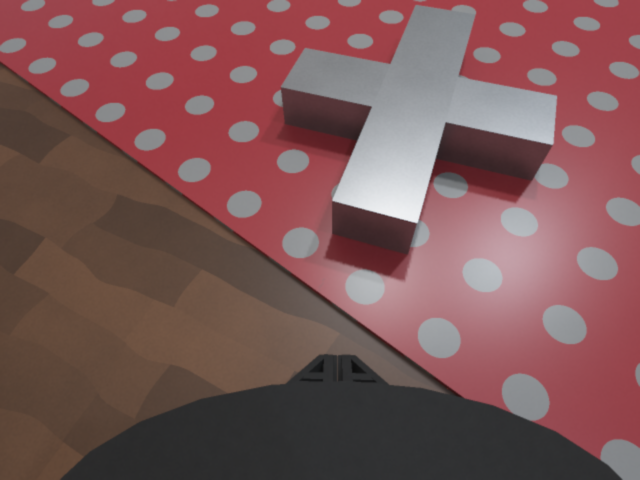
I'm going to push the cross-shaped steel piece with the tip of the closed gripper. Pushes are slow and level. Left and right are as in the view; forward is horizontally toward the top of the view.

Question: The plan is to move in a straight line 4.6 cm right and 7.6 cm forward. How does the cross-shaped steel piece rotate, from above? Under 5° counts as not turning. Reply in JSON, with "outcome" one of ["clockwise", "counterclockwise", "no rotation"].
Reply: {"outcome": "counterclockwise"}
